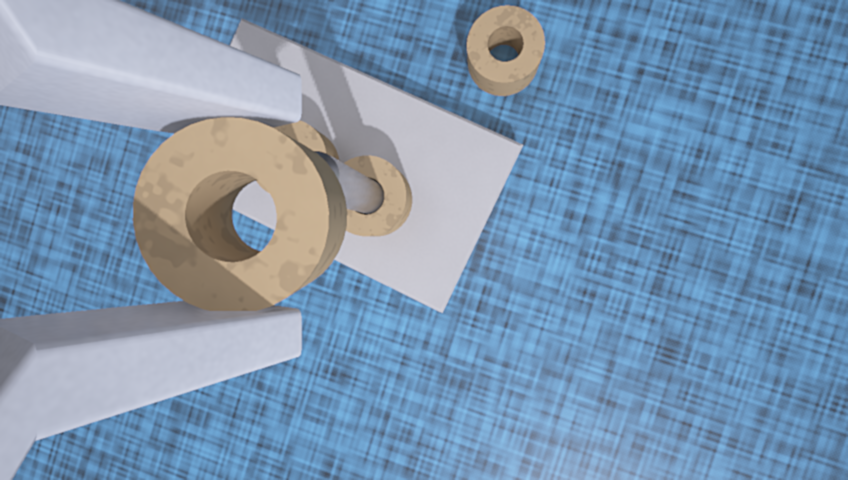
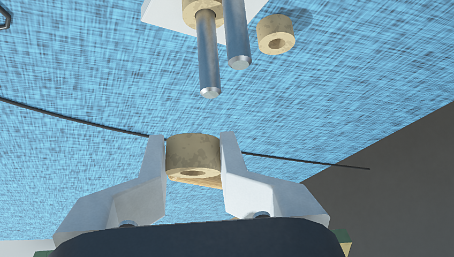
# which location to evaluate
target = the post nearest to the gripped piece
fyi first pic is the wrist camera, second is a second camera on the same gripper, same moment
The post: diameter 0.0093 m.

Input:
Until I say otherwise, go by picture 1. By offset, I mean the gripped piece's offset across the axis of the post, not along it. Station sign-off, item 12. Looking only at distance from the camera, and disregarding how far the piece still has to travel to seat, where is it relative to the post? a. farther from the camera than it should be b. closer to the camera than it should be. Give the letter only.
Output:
b
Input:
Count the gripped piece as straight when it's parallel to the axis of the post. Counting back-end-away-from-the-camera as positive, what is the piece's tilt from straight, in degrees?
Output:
-7 degrees
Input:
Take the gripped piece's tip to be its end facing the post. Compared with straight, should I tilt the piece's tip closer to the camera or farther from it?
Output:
Closer to the camera.
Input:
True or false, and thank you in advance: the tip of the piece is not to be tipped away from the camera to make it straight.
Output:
True
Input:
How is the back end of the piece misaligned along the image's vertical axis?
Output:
Tilted down
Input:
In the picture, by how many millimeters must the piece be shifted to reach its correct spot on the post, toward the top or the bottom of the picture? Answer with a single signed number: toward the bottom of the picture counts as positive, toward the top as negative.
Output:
-8.0 mm
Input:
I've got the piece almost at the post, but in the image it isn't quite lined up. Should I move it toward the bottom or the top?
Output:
top
